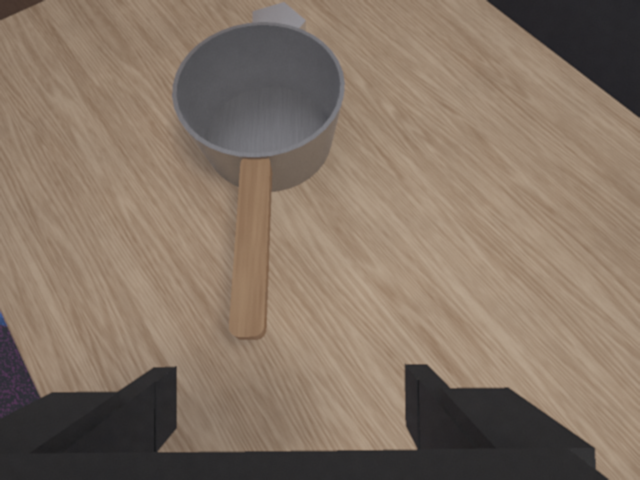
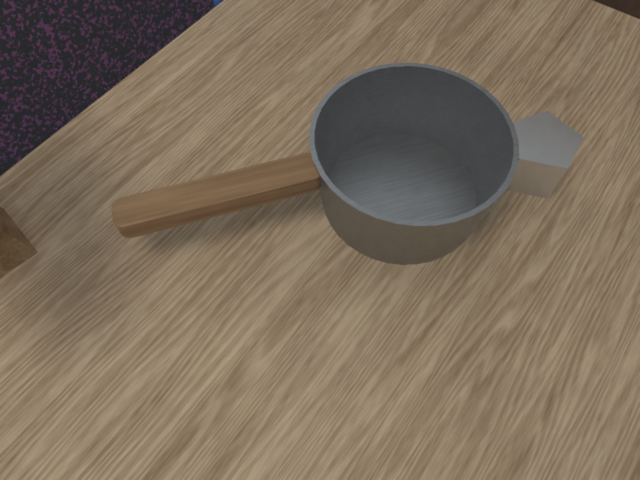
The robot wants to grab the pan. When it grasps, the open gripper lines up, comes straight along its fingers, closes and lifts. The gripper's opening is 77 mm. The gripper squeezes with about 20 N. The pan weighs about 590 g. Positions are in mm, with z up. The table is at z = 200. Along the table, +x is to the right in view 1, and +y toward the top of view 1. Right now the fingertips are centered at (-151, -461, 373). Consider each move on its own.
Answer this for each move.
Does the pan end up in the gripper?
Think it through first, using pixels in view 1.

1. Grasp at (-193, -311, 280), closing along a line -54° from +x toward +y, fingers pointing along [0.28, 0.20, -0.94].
Open fingertips: (217, 129) and (277, 206)
Their height above the table: 80 mm
Way in: clear.
Between the pads: nothing. They close 8 mm short of it.
Answer: No

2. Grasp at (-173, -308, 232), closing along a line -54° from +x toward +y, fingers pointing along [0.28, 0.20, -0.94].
Open fingertips: (255, 162) and (309, 230)
Their height above the table: 32 mm
Way in: a finger hits the pan at (220, 151).
Answer: No
